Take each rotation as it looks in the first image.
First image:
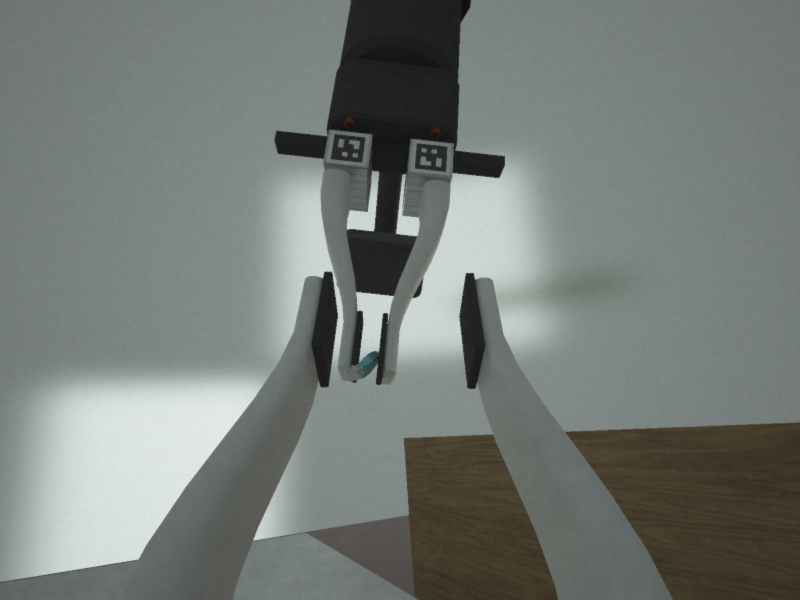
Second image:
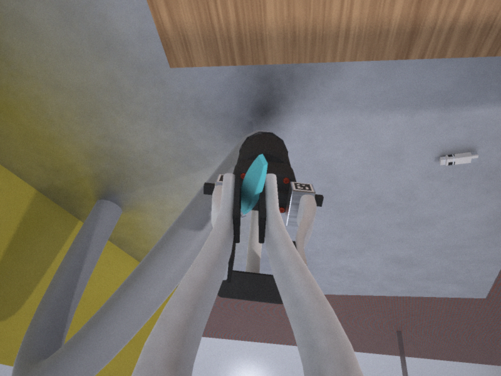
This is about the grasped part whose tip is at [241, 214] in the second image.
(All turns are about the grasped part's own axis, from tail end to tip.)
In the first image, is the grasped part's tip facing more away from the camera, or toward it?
Toward

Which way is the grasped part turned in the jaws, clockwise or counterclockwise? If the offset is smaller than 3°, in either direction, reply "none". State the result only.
Clockwise

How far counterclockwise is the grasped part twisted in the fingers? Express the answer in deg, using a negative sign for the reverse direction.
-26
